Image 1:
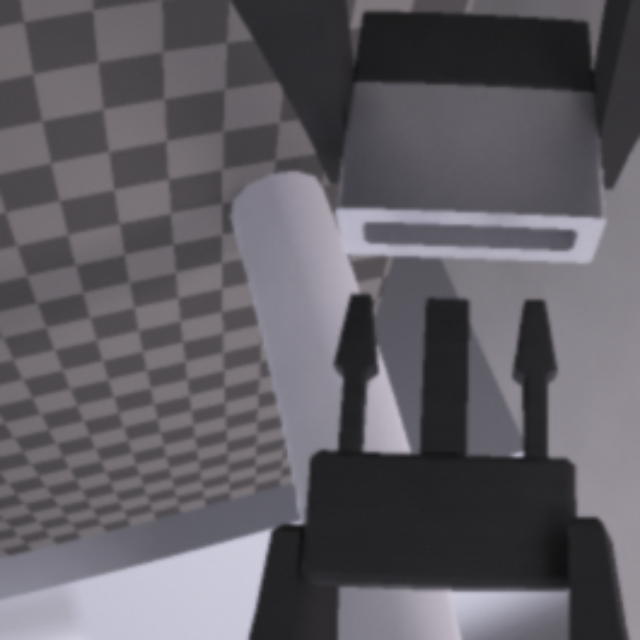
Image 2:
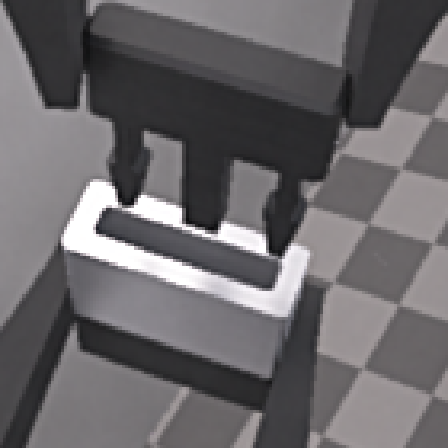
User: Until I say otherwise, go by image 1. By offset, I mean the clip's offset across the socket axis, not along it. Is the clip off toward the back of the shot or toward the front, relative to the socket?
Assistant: Toward the front
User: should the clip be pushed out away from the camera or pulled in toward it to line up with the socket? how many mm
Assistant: pushed out away from the camera, 1.1 mm
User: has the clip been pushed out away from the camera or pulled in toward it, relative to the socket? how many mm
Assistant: pulled in toward the camera, 1.1 mm
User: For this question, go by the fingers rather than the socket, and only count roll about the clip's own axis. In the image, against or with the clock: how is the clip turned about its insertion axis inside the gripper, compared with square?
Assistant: with the clock
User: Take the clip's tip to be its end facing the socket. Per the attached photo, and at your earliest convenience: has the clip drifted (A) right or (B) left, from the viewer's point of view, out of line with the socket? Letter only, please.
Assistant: B
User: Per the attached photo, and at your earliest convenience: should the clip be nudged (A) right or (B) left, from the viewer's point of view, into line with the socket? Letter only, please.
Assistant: A
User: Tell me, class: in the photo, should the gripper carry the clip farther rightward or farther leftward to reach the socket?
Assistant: It should carry it farther rightward.
